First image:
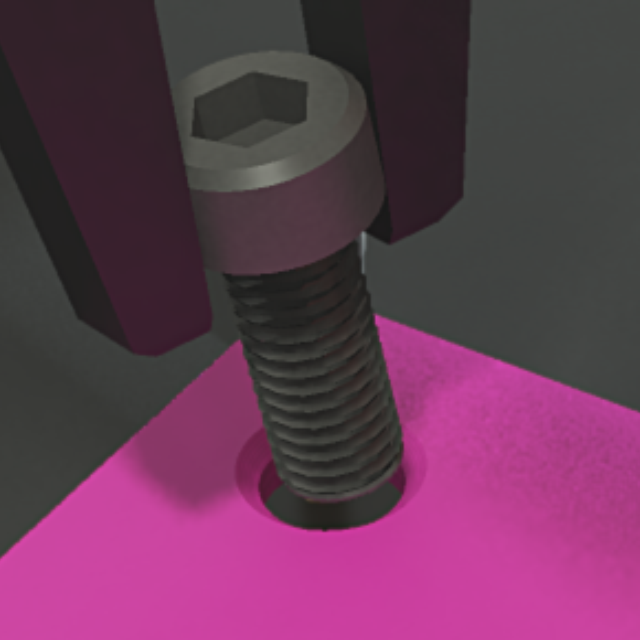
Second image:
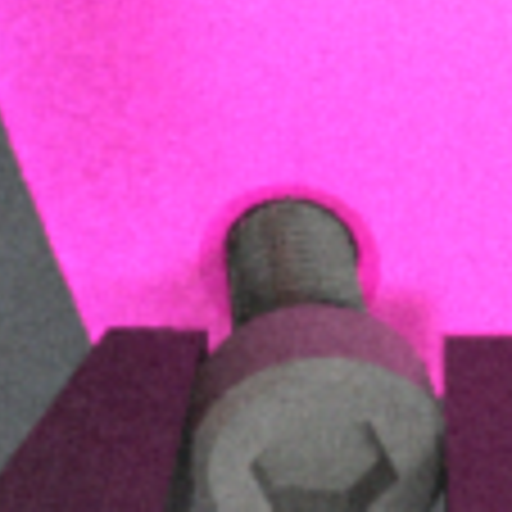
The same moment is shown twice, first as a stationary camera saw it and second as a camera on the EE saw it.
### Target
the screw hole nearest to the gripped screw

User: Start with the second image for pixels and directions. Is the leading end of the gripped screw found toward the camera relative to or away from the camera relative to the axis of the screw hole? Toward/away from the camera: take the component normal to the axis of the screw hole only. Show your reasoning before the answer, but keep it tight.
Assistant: The second image: leading end at [289, 255], screw hole at [289, 266]
The first image: leading end at [342, 460], screw hole at [331, 466]
Let g be the gap along the axis, d the offset away from the second image's camera, and s the offset to the right in the second image
s ≈ -0.2 mm
In the second image it looks -1.1 mm out along the axis: 0.37 g + 0.93 d = -1.1
In the first image it looks 0.5 mm out along the axis: 0.76 g + 0.59 d - 0.27 s = 0.5
Solving: g = 2.2 mm, d = -2.0 mm
=> Toward
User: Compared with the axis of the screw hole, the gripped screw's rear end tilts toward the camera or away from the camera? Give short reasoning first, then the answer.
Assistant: Leading end at [289, 255]
30 mm back along its center line: [314, 414]
If it were straight, that would be at [263, 390]
The difference has a component of 15.7 px away from the camera
At about 11.14 px/mm, that's 15.7 / 11.14 = 1.4 mm
Its rear end leans asin(1.4 / 30) = 3° that way, so its leading end points toward the camera
=> Away
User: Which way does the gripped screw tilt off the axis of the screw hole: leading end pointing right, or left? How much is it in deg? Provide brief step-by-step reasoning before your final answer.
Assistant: Leading end at [289, 255]
30 mm back along its center line: [314, 414]
If it were straight, that would be at [263, 390]
The difference has a component of 54.1 px right
At about 13.34 px/mm, that's 54.1 / 13.34 = 4.1 mm
Its rear end leans asin(4.1 / 30) = 8° that way, so its leading end points left
=> Left, 8 degrees
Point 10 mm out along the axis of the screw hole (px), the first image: [325, 381]
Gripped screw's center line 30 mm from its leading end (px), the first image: [272, 194]
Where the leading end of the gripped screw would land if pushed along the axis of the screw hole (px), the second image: [290, 247]
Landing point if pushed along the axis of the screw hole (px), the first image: [343, 478]
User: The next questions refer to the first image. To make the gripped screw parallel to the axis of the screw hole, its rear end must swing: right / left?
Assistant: Right
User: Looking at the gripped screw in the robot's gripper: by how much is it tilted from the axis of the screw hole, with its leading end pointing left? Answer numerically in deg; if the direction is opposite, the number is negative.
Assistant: -8
